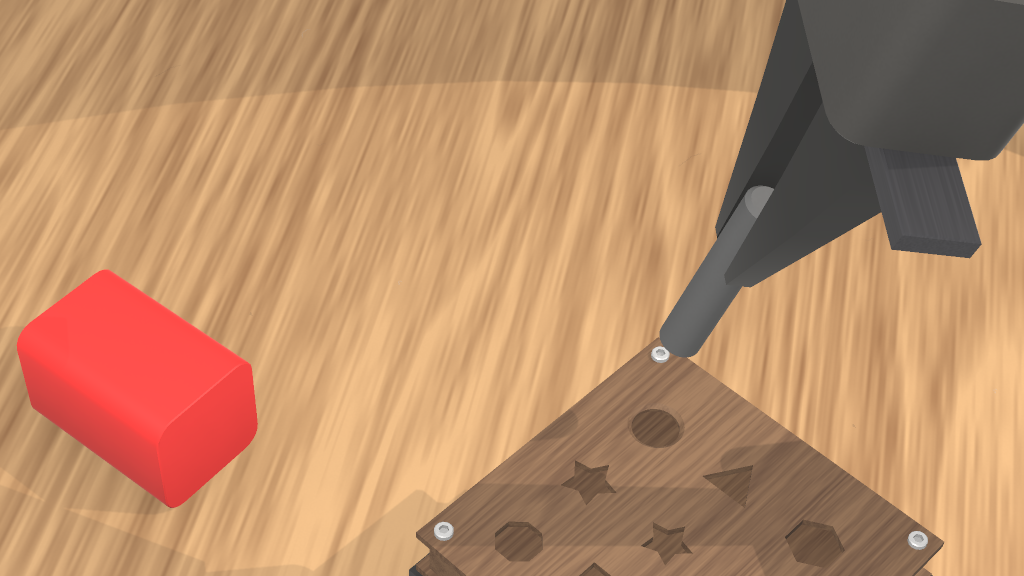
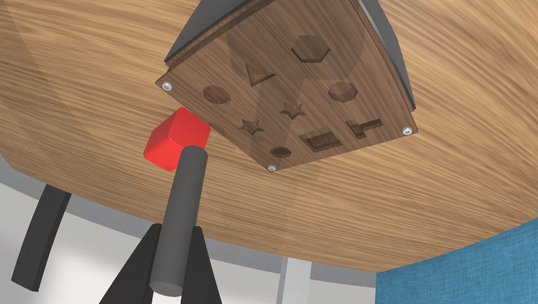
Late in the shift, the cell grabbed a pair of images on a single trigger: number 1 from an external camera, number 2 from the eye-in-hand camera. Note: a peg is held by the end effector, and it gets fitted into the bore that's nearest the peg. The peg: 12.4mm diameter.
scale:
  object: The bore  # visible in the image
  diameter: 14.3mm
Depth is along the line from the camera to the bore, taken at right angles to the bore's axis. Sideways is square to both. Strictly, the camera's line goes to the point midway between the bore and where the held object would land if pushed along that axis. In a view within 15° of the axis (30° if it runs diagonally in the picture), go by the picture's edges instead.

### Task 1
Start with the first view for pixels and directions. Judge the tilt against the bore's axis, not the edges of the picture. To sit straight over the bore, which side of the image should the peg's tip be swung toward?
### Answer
Right

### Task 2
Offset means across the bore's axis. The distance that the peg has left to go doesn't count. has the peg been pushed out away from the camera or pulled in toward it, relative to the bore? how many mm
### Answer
pushed out away from the camera, 0.7 mm

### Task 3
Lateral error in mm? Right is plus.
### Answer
2.4 mm

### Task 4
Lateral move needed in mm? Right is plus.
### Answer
-2.4 mm

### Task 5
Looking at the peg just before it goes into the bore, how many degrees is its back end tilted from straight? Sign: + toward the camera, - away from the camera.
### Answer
+4°

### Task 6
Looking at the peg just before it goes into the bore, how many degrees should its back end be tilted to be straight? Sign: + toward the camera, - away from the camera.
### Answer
-4°
